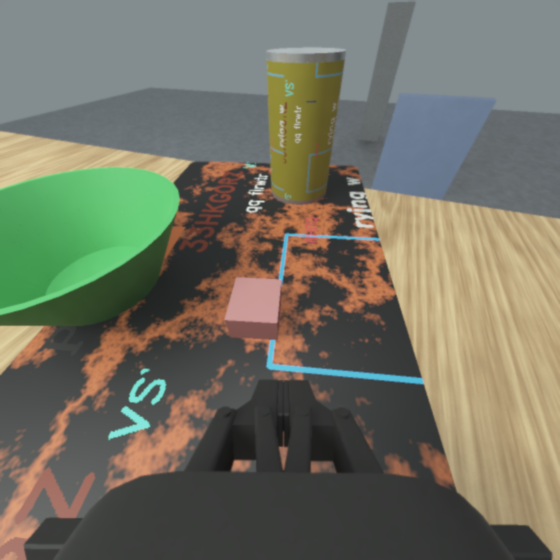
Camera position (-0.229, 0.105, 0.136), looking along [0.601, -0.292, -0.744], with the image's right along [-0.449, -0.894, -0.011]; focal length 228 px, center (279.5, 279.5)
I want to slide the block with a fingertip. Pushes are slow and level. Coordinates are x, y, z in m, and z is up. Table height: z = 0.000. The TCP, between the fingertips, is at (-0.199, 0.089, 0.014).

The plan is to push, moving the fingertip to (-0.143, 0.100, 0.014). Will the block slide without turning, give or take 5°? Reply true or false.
false
